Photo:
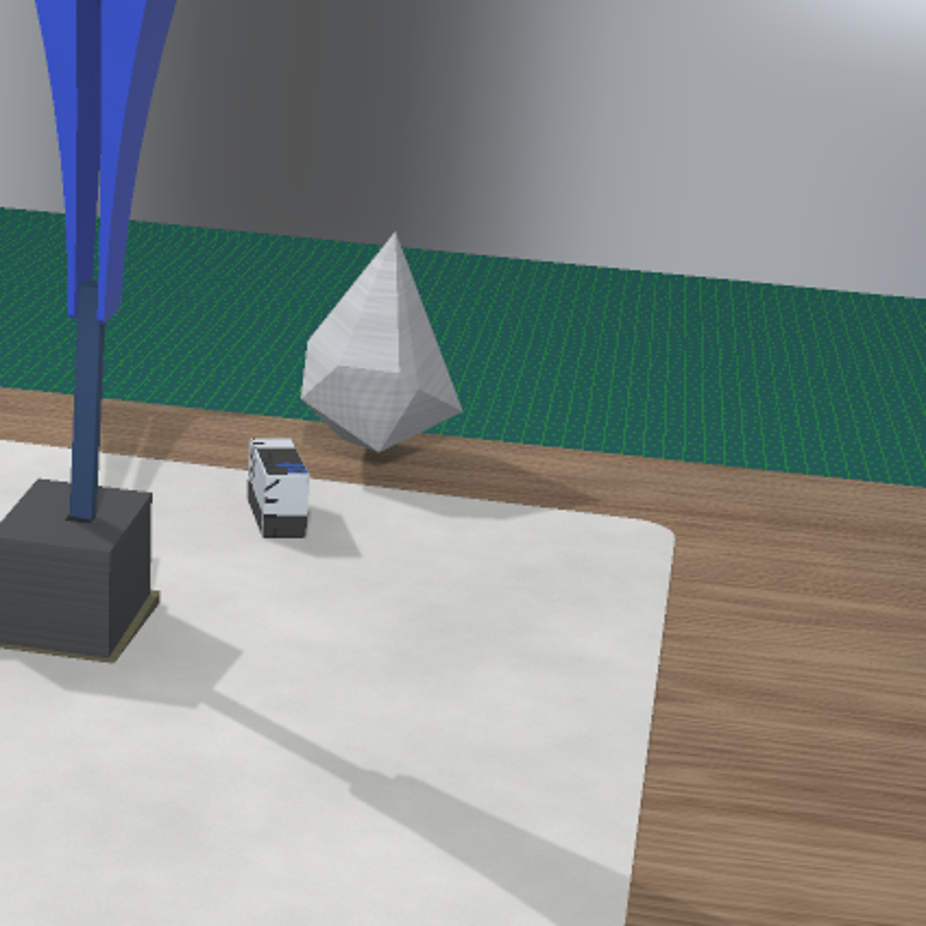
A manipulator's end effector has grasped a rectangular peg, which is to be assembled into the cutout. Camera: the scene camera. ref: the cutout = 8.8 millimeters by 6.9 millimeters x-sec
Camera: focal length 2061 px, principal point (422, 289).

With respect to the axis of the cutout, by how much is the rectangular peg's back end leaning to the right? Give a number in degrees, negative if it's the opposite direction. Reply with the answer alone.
2
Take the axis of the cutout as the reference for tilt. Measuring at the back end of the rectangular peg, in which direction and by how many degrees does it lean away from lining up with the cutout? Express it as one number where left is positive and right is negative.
-2°
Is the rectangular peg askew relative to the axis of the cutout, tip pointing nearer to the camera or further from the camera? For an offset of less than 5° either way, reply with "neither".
neither
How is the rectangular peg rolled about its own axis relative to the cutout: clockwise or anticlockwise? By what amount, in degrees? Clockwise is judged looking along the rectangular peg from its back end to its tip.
Hard to tell from this view: probably between 12° clockwise and 31° anticlockwise. I'd look again from closer, or from another side.
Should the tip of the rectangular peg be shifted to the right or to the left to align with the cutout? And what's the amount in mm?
1 mm left
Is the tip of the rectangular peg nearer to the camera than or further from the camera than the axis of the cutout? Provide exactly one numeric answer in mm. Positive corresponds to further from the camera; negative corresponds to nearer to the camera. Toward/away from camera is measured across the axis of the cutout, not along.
0
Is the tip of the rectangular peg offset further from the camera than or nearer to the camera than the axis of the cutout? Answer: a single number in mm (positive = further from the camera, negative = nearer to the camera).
0
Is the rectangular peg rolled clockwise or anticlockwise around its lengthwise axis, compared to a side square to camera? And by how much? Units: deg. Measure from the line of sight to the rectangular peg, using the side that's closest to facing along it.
Unclear from this view: probably between 54° clockwise and 11° clockwise. A closer look or another angle would help.
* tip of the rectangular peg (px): (83, 514)
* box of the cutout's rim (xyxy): [64, 511, 96, 523]
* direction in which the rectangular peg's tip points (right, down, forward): [-0.10, 0.94, 0.34]
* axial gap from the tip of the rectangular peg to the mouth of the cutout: 1 mm
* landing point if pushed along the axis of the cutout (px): (83, 518)
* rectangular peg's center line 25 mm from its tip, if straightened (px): (83, 444)
